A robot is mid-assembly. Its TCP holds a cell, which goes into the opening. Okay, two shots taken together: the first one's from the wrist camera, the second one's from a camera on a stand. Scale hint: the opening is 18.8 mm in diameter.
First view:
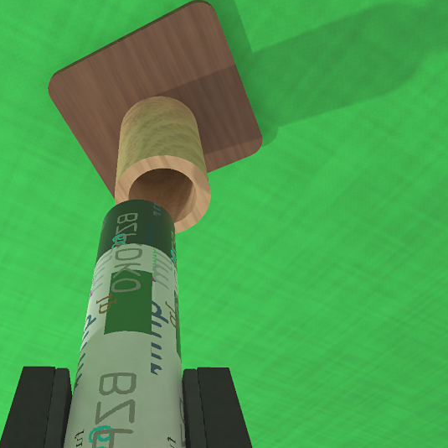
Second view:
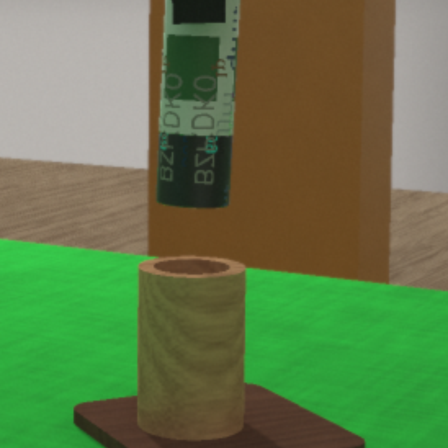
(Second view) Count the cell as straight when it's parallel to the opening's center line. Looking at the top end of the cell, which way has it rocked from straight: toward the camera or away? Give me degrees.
Away from the camera, 2°
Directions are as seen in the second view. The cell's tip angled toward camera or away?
toward
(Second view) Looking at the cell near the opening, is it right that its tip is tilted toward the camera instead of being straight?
Yes
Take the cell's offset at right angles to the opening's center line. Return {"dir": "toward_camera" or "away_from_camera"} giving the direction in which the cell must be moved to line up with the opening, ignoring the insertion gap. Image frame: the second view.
{"dir": "toward_camera"}
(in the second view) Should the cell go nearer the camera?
Yes
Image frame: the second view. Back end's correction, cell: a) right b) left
b
